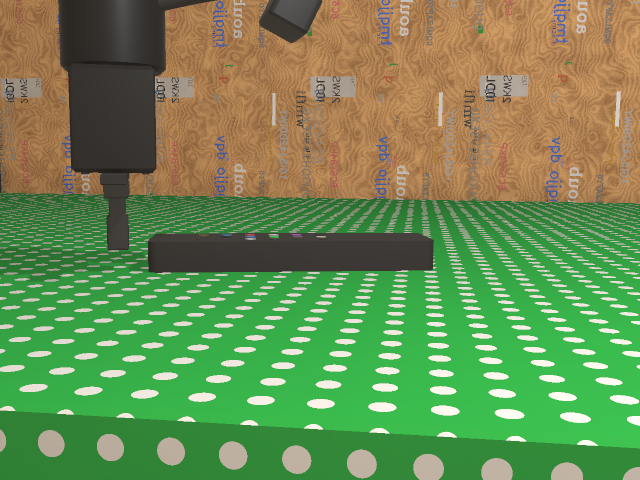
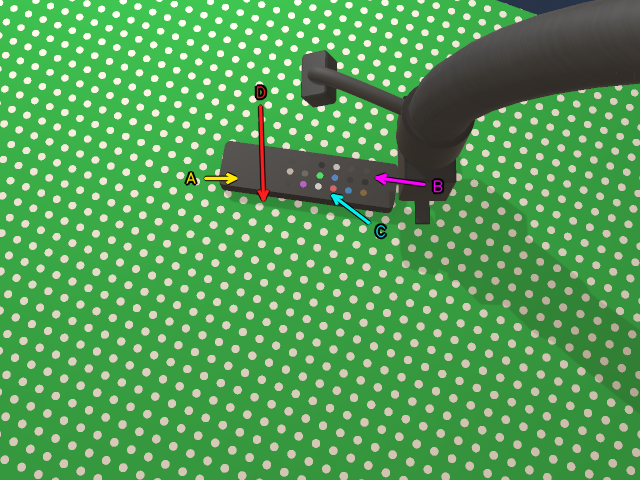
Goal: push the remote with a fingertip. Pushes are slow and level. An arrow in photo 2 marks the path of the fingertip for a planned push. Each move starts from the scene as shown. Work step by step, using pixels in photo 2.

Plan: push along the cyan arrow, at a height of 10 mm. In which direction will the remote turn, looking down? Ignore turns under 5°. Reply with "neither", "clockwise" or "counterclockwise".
Center of mass: (308, 177)
Path: (368, 222) to (332, 195)
The line of the push goes through the center of mass.
The fingertip meets that side 60° from head-on, so it slides along it, and the force ends up right of the center of mass.
That turns it counterclockwise.
Answer: counterclockwise

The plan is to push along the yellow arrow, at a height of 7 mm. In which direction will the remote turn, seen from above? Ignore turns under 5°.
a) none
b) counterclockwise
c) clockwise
Center of mass: (308, 177)
Path: (205, 178) to (235, 178)
The line of the push goes through the center of mass.
That leaves almost no lever to turn it.
Answer: a
